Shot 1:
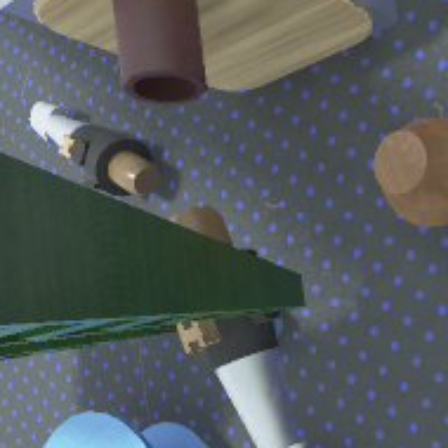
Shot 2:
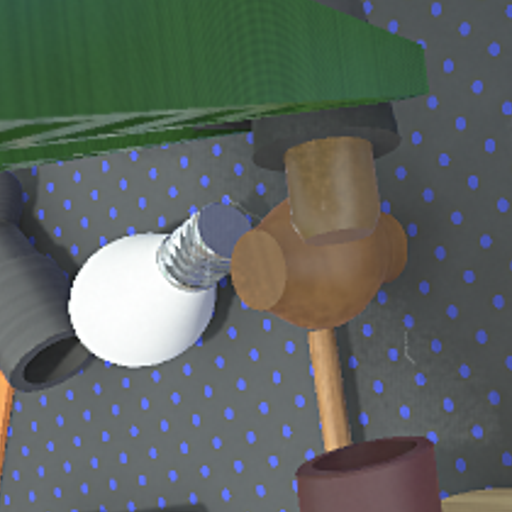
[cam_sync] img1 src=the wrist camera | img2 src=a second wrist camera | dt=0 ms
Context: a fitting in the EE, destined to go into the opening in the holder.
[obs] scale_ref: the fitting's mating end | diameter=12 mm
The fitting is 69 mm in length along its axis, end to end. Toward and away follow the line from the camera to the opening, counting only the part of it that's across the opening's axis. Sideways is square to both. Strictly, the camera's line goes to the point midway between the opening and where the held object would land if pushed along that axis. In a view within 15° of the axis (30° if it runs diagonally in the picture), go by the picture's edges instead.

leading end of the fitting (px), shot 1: (192,213)
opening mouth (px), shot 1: (165,89)
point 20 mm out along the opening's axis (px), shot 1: (175,174)
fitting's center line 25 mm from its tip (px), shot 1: (230,316)
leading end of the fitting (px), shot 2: (339,236)
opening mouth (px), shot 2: (365,454)
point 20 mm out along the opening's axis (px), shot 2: (347,305)
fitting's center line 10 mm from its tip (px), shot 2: (330,168)
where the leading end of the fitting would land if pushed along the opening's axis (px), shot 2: (365,450)
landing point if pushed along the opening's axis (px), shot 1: (177,89)
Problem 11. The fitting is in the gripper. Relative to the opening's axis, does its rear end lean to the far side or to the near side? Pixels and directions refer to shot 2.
far side
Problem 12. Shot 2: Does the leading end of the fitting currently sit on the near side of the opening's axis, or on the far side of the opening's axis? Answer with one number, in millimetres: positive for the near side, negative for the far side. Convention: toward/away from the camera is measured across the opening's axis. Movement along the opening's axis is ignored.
-2.5
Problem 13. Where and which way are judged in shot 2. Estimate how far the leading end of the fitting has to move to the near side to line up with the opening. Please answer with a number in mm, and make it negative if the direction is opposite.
2.5
